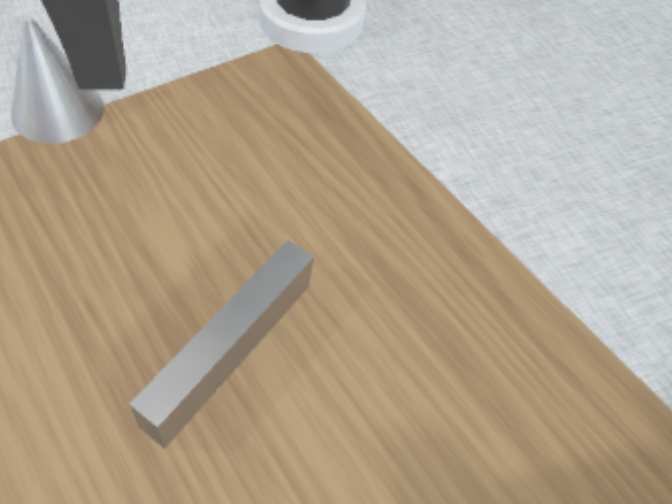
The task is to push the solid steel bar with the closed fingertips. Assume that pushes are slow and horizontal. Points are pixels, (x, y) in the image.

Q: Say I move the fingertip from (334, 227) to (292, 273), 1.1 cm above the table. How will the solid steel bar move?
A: It slides along with almost no turn.
